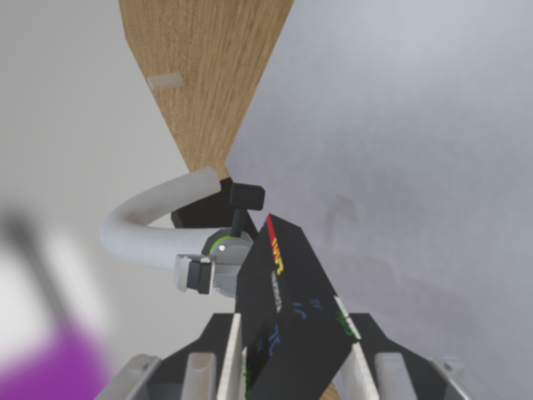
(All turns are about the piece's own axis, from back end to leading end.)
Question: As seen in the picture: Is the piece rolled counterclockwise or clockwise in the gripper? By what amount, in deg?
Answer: Clockwise, 27.0°
